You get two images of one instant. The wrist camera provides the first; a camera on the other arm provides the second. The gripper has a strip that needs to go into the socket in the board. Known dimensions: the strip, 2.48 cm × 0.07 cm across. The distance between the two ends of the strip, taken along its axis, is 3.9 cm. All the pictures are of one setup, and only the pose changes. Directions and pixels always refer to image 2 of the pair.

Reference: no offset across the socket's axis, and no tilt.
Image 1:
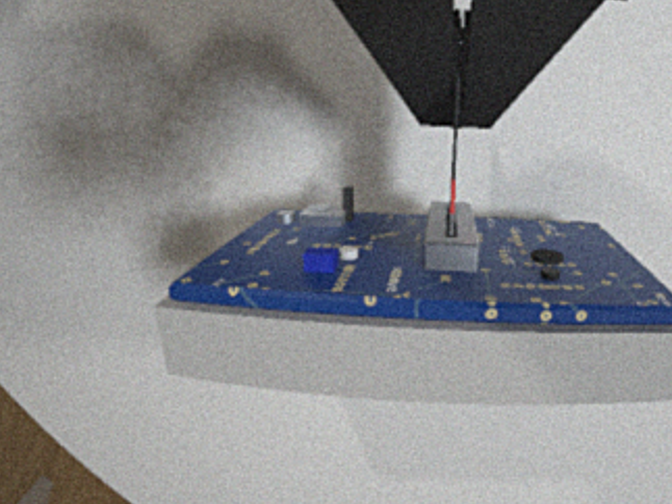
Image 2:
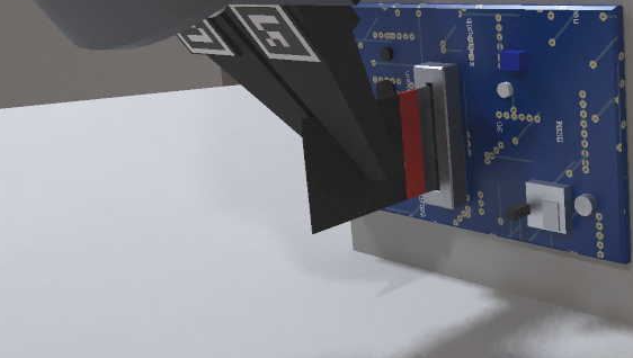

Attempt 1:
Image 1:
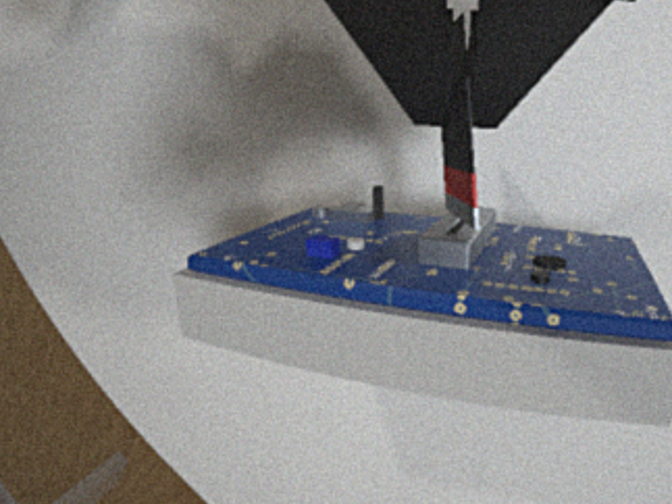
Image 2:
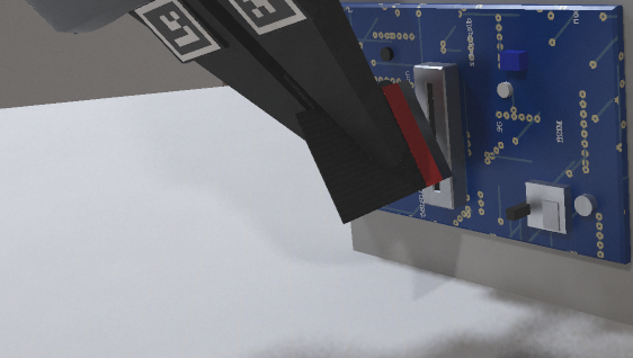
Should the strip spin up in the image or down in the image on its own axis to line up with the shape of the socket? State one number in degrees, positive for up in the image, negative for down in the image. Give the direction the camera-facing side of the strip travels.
-26
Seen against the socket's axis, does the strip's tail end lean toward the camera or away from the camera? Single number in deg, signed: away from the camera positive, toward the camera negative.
-7
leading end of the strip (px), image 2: [429, 127]
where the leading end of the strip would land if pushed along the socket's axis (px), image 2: [432, 127]

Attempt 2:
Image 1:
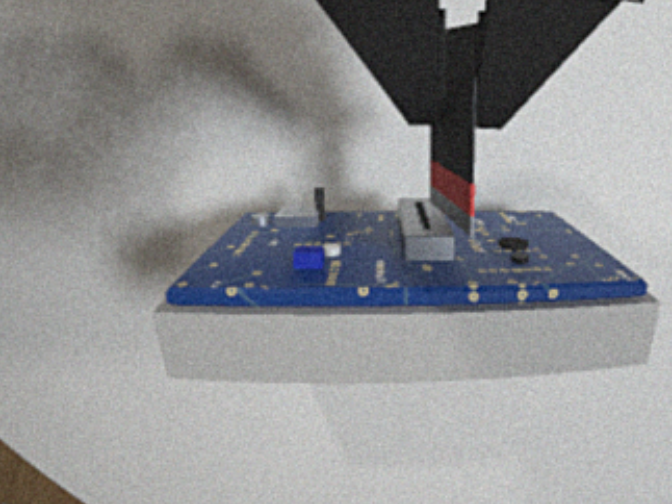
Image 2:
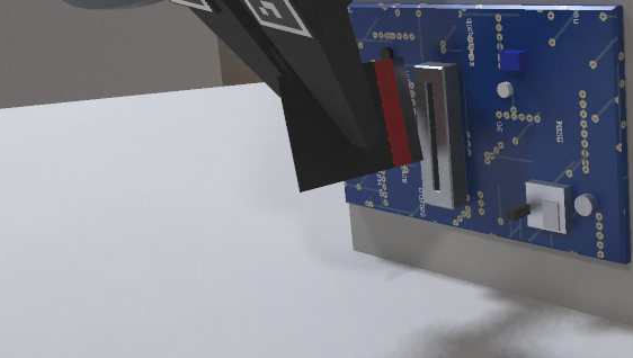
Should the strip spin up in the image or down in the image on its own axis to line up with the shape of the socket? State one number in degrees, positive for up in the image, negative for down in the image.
-12
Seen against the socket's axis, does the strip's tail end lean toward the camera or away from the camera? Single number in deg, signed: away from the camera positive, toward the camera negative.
-3
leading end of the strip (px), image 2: [412, 108]
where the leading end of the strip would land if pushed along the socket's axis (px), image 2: [414, 108]

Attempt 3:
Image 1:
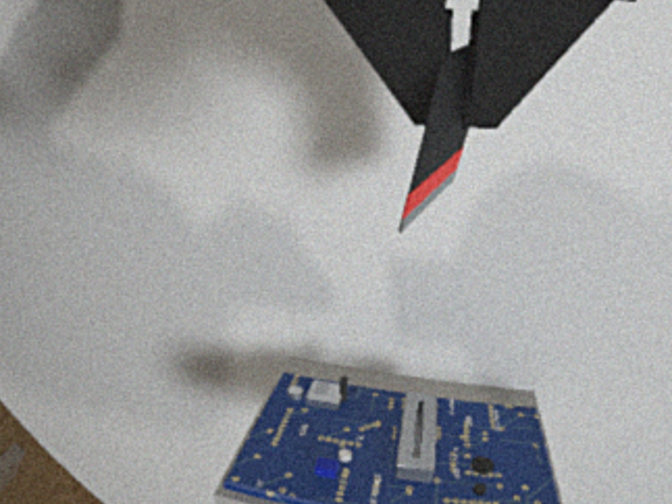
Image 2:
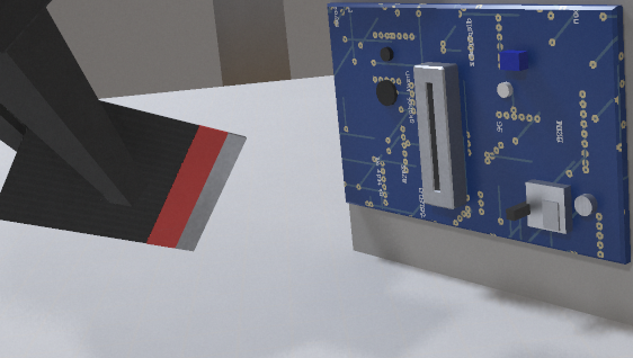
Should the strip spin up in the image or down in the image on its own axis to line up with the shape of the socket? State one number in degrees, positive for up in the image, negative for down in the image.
22
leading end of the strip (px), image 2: [219, 194]
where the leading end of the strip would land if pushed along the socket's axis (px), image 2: [450, 123]

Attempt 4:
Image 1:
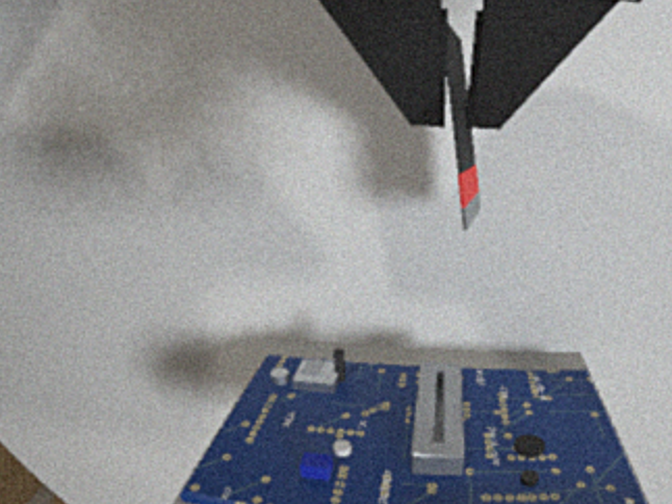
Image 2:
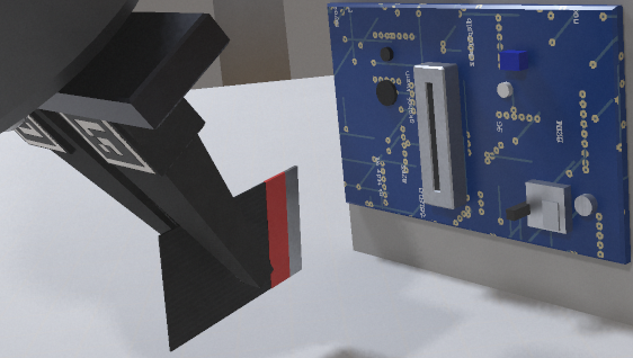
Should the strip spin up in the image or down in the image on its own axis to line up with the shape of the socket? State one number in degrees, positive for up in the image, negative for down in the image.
9
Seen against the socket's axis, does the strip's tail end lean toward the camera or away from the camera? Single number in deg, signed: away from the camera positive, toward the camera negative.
-7
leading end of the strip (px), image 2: [298, 218]
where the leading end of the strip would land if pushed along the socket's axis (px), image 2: [419, 175]

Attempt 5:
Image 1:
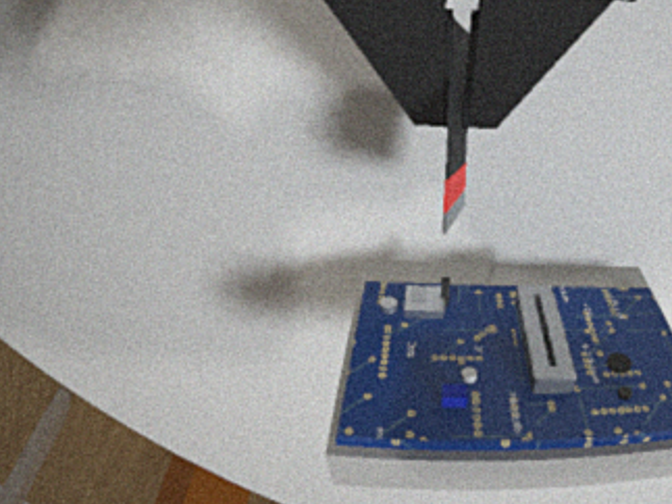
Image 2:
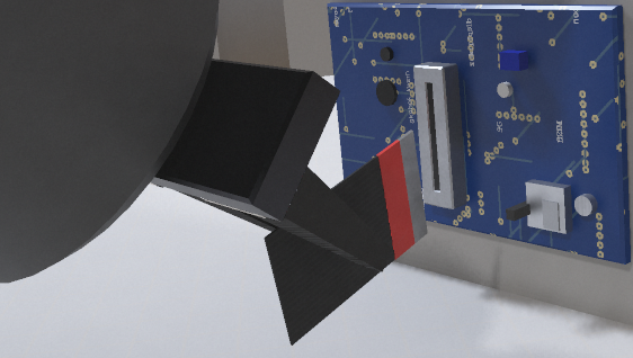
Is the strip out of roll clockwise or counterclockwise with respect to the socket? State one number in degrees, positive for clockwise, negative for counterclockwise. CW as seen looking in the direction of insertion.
11
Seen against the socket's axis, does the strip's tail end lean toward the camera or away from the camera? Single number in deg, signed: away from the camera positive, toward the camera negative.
6
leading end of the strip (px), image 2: [419, 183]
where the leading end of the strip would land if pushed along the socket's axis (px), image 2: [513, 149]
